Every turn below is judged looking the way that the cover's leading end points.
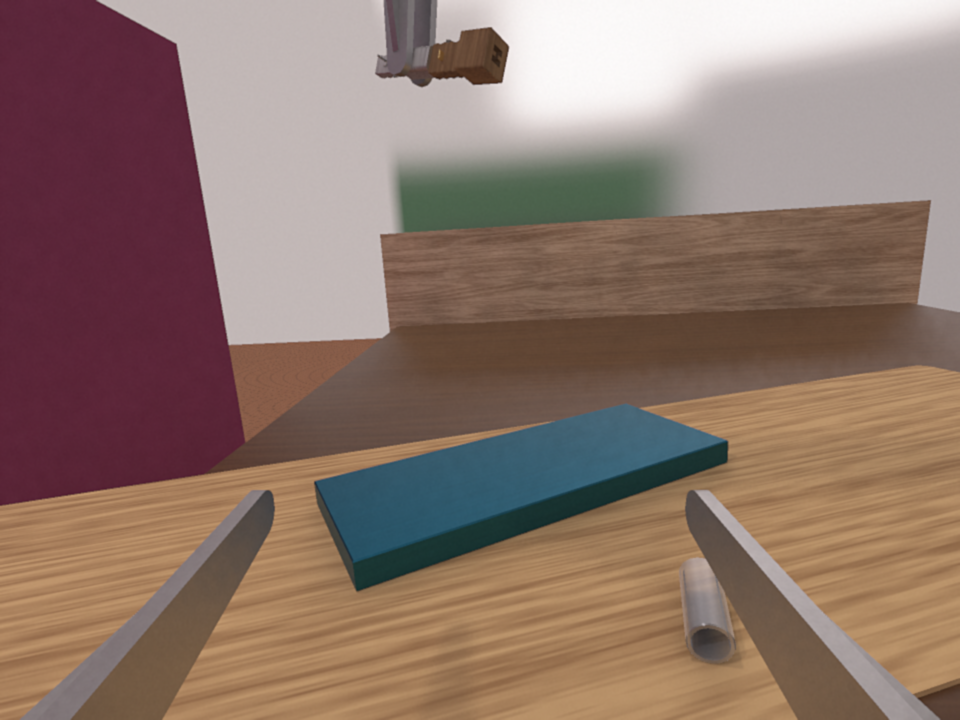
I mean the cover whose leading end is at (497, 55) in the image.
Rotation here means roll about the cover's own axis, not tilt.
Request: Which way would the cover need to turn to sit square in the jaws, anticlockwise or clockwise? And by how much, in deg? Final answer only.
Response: Clockwise, 7°
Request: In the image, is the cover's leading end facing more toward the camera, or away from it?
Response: Toward
